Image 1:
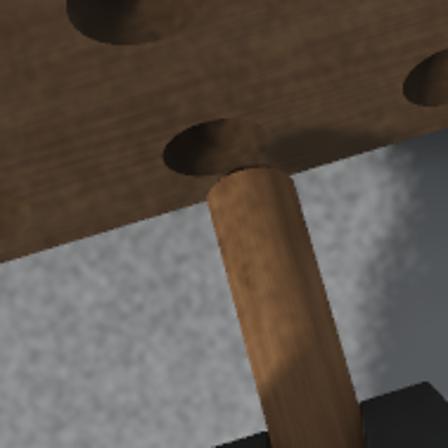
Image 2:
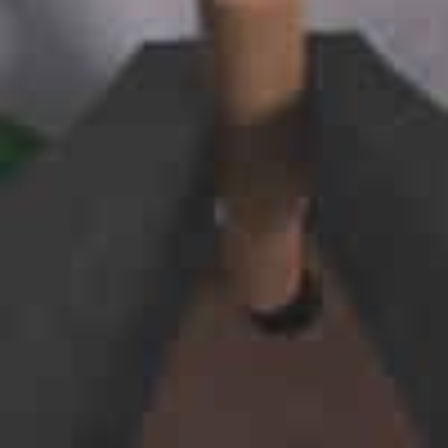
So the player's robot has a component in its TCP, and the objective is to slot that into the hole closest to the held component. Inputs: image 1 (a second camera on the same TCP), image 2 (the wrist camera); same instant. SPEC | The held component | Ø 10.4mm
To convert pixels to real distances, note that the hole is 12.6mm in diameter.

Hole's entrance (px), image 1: (215, 148)
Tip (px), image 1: (248, 182)
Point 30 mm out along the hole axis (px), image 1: (283, 383)
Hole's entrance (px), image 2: (282, 299)
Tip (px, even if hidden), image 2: (265, 283)
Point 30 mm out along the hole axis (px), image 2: (278, 191)
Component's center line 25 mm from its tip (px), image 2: (261, 204)
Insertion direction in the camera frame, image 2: [-0.04, 0.64, 0.77]
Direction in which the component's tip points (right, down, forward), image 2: [-0.05, 0.57, 0.82]
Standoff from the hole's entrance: 5.3 mm
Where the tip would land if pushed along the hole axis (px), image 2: (266, 299)
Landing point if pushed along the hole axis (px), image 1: (236, 142)

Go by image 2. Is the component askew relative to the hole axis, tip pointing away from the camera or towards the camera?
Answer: Away

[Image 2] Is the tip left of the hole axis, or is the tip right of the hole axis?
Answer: Left

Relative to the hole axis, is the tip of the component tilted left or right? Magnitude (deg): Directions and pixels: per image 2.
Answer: 0°
